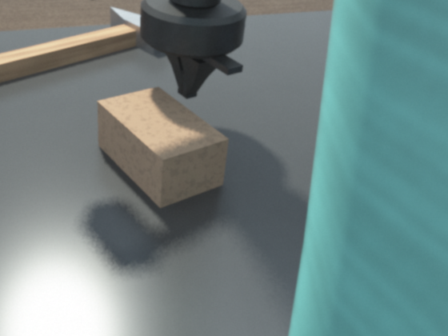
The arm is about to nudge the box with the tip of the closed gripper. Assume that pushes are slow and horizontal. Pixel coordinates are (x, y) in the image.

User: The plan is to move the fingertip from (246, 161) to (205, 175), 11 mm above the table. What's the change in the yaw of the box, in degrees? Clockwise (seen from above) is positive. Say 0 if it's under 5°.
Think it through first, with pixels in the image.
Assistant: In the image, it goes mostly left.
The center of mass is at (159, 142). Projected to the push's height, it's at (158, 152).
The push's line passes below the center of mass.
Pushing left, below the center of mass, turns it clockwise.
Answer: 19
